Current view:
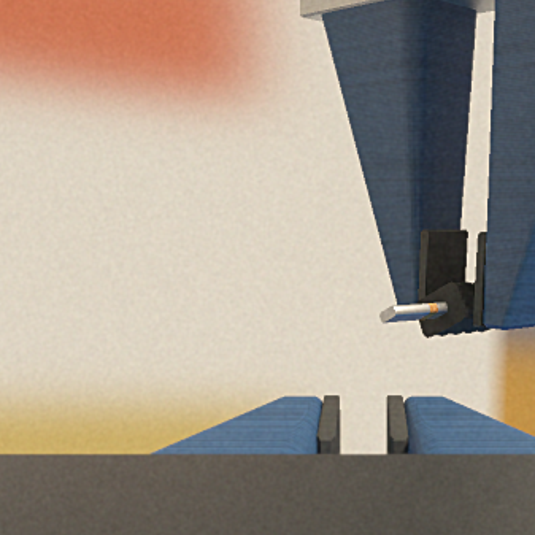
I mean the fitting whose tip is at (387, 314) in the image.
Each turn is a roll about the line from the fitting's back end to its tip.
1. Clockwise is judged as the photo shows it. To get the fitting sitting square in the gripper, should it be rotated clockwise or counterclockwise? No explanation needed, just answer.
clockwise

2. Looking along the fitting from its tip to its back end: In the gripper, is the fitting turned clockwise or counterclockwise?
counterclockwise
